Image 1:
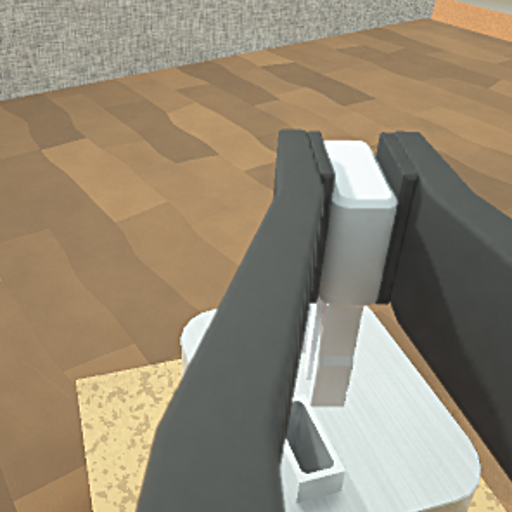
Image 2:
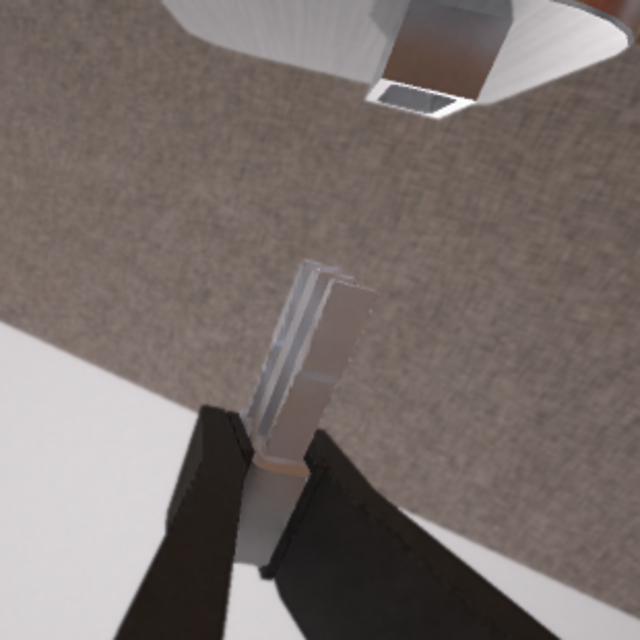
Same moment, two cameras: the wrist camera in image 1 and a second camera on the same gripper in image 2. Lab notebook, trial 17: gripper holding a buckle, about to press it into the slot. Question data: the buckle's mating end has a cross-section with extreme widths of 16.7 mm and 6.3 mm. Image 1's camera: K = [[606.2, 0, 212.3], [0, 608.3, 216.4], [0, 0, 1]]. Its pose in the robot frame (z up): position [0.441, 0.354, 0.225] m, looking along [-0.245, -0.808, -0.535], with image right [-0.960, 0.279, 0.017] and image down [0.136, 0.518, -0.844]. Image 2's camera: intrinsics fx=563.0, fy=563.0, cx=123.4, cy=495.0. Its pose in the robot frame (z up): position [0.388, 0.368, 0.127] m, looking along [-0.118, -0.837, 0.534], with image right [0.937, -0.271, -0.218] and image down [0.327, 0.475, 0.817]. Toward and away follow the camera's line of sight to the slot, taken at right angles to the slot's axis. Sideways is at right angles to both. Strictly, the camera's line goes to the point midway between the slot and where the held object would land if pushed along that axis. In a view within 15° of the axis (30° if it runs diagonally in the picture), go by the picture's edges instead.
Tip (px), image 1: [321, 375]
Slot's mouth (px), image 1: [302, 435]
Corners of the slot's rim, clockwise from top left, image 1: [271, 406], [301, 399], [336, 466], [302, 475]
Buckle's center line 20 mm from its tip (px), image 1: [333, 294]
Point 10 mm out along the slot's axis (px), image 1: [306, 403]
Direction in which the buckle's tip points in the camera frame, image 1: [-0.02, 0.84, 0.54]
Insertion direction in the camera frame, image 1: [-0.02, 0.84, 0.54]
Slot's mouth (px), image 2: [412, 100]
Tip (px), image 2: [337, 274]
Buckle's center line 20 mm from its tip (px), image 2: [284, 405]
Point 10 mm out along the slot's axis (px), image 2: [375, 191]
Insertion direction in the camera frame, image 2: [0.22, -0.82, -0.53]
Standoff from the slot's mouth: 20.5 mm
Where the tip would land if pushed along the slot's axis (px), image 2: [410, 96]
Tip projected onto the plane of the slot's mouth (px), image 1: [310, 444]
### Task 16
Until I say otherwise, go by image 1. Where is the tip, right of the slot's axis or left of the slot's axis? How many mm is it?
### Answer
1.9 mm right
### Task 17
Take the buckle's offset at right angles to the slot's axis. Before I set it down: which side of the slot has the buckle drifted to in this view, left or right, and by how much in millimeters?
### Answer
Right, 1.9 millimeters
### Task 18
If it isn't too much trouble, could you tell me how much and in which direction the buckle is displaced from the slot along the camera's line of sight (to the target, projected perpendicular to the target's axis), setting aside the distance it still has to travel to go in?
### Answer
1.9 mm toward the camera
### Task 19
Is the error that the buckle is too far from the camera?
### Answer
No
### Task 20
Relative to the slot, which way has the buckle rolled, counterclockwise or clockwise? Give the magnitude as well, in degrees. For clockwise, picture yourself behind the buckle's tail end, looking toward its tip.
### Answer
16.1 degrees clockwise
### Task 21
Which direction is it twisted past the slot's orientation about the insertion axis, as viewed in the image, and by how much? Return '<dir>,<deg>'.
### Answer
clockwise,16.1
